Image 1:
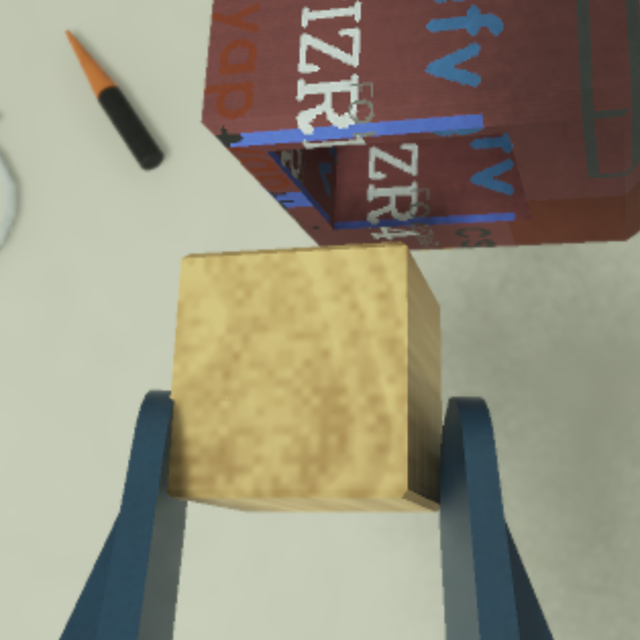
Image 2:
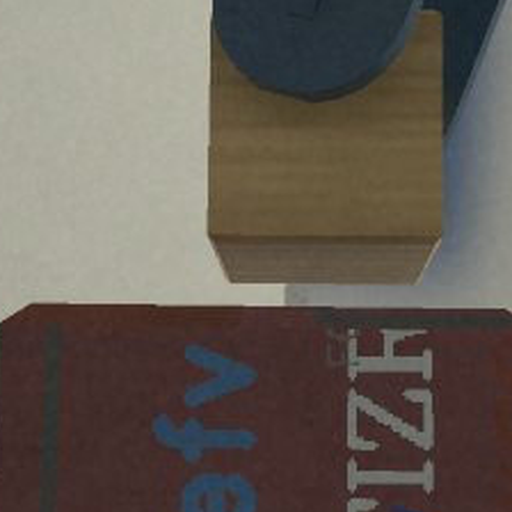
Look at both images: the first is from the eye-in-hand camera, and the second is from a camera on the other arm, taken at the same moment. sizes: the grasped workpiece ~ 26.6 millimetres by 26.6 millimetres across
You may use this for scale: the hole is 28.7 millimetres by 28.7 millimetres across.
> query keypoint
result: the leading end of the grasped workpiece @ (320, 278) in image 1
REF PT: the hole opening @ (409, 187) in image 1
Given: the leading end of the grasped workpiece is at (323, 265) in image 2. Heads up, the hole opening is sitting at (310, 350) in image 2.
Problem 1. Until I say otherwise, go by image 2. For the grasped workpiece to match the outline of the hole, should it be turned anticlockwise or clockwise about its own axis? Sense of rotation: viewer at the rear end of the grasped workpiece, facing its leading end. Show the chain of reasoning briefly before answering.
Across its leading end, its midline runs from (223, 265) to (424, 266)
Matched to the hole, that would run from (223, 264) to (424, 266)
So it's rolled about 2° clockwise
=> anticlockwise

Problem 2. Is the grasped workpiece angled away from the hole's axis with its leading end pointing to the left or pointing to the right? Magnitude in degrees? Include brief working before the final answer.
Leading end at (323, 265)
20 mm back along its center line: (324, 110)
If it were straight, that would be at (324, 111)
The difference has a component of 0.1 px to the right
At about 7.88 px/mm, that's 0.1 / 7.88 = 0.0 mm
Its rear end leans asin(0.0 / 20) = 0° that way
=> 0 degrees

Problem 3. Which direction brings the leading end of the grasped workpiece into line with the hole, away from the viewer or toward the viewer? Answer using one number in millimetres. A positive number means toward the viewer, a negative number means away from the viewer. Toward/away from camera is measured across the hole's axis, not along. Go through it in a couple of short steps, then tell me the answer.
Image 2: leading end at (323, 265), hole at (310, 350)
Image 1: leading end at (320, 278), hole at (409, 187)
Let g be the gap along the axis, d the offset away from image 2's camera, and s the offset to the right in image 2
s ≈ 1.5 mm
In image 2 it looks 10.6 mm out along the axis: 0.99 g - 0.15 d = 10.6
In image 1 it looks -10.9 mm across the axis (right is positive): -0.98 d - 0.17 s = -10.9
Solving: g = 12.4 mm, d = 10.9 mm
=> +10.9

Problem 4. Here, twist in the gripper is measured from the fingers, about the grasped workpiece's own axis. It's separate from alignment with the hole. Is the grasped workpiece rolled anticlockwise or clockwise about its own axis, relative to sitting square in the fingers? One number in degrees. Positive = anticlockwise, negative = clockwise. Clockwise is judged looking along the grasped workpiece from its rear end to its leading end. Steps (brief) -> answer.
Across its leading end, its midline runs from (223, 265) to (424, 266)
Square in the fingers, that would run from (228, 270) to (423, 260)
So it's rolled about 15° anticlockwise
=> +15

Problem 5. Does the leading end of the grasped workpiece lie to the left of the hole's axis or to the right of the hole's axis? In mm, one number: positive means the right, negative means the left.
+1.5

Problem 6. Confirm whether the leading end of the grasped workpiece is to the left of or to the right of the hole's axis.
right

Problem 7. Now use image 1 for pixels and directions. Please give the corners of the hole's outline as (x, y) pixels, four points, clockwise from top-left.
(266, 151), (508, 133), (532, 219), (333, 229)

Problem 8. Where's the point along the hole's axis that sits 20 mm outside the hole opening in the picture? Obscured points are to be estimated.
(405, 340)

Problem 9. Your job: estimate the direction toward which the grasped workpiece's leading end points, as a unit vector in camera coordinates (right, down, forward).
[0.01, -0.95, 0.32]

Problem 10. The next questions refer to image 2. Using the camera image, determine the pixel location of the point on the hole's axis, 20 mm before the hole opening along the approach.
(311, 180)

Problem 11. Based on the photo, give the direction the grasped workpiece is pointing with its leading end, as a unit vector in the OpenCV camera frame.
[-0.01, 0.99, -0.11]

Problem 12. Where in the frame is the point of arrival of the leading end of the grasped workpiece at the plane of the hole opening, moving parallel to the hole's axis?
(323, 363)

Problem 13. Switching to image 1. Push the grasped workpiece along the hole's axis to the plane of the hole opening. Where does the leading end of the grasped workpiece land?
(325, 187)

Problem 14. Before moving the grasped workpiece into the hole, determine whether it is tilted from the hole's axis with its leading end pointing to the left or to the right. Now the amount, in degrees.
1 degree left

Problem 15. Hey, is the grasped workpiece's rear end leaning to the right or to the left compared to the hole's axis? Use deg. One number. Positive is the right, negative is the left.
+1
